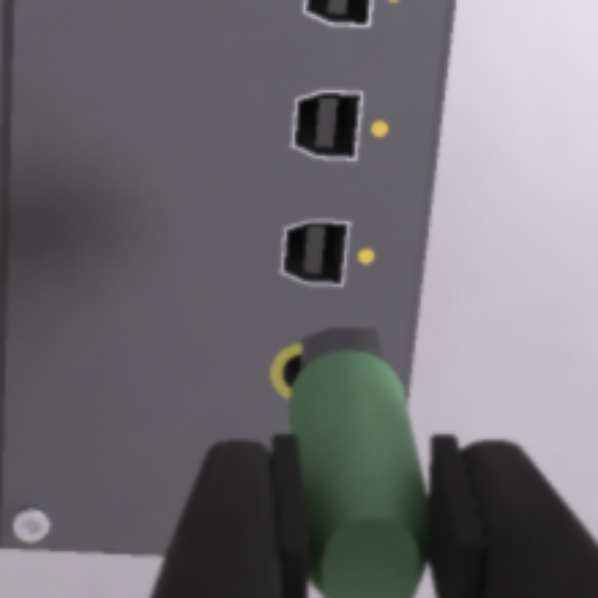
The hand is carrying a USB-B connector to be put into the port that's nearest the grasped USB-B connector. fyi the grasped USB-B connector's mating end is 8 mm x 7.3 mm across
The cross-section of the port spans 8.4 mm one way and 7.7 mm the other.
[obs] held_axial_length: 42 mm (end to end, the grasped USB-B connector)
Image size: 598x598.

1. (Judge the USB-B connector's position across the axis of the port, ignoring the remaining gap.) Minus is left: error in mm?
-3.7 mm

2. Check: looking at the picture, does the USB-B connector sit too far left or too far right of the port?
Too far left

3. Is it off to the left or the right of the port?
left

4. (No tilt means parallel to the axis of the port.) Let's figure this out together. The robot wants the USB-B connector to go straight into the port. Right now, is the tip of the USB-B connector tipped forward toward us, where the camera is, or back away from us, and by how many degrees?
Back away from us, 4 degrees.

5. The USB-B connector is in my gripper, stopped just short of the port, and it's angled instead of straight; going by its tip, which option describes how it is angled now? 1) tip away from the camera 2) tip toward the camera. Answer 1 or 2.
1

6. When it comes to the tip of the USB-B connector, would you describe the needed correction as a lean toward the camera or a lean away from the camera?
Toward

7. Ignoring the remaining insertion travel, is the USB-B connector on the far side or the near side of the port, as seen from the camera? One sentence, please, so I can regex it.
It is on the far side.

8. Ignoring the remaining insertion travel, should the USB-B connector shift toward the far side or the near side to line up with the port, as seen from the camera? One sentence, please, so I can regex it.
It should shift toward the near side.

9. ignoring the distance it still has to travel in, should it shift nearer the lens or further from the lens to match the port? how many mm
nearer the lens, 4.8 mm
